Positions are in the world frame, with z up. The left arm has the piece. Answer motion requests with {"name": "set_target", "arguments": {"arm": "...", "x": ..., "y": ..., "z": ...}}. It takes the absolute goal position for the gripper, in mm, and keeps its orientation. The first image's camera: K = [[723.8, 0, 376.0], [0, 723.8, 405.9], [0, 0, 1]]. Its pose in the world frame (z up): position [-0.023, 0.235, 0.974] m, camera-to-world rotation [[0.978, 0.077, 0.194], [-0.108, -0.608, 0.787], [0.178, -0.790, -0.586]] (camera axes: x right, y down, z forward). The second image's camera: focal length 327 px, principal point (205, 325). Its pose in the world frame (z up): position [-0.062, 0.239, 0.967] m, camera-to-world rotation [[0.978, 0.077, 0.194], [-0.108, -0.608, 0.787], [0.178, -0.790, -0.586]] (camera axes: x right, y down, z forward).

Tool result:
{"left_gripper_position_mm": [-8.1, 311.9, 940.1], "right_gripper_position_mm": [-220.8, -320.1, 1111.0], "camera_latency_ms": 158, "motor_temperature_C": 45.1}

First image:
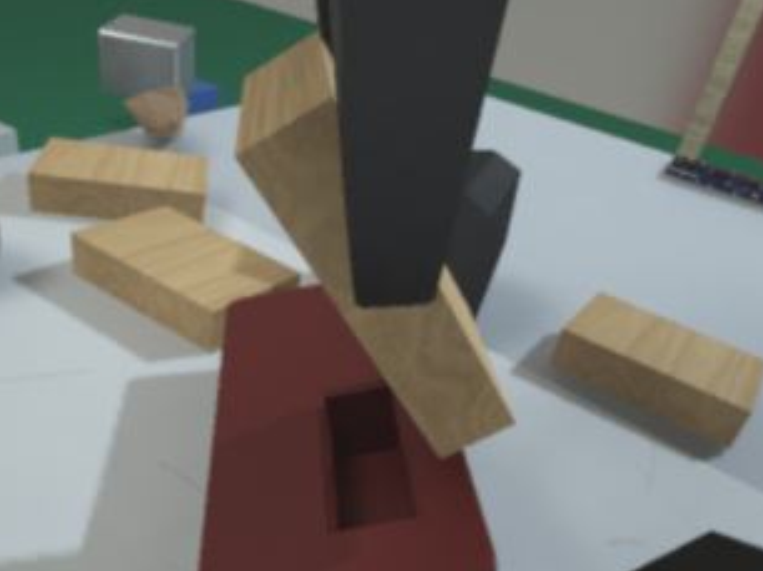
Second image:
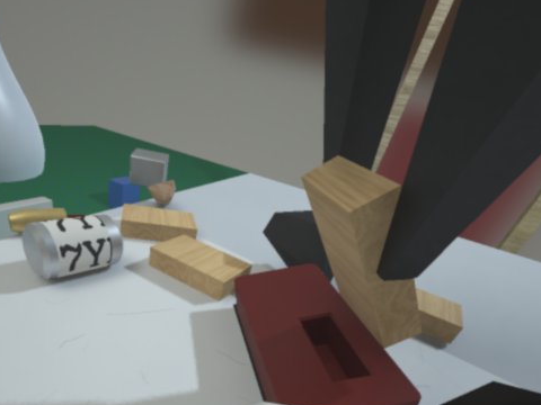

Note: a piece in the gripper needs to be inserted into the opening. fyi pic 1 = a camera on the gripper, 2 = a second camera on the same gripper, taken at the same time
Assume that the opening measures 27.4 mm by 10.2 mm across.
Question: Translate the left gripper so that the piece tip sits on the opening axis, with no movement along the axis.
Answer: {"name": "set_target", "arguments": {"arm": "left", "x": -21.1, "y": 308.8, "z": 935.7}}
